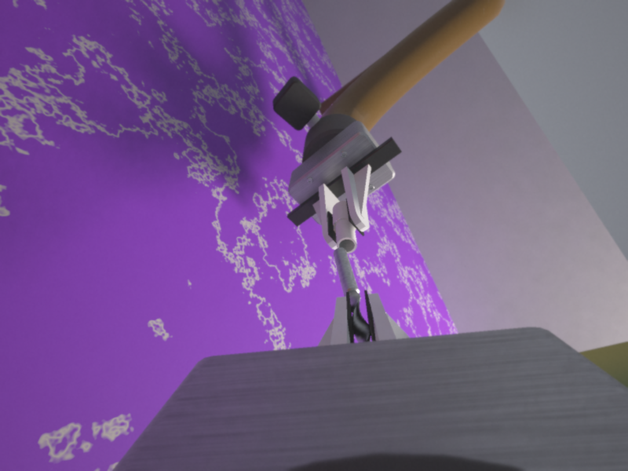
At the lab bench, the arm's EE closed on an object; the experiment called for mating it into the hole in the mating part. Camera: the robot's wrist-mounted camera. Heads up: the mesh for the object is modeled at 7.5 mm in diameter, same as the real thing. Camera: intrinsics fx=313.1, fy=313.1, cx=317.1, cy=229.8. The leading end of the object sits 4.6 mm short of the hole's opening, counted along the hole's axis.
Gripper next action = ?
Swing the object's rear end 7° left, pivoting on its leading end. Shift the object 4.4 mm right and 0.6 mm closer to the camera. Then slide it straight in.
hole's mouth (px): (346, 245)
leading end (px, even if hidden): (339, 252)
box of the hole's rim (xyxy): [338, 239, 354, 252]
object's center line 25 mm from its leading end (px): (348, 282)
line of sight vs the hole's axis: 36°
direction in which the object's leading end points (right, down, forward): [-0.12, -0.55, 0.83]
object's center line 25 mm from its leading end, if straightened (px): (341, 282)
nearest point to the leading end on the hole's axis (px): (347, 250)
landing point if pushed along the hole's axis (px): (339, 247)
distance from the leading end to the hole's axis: 4.5 mm
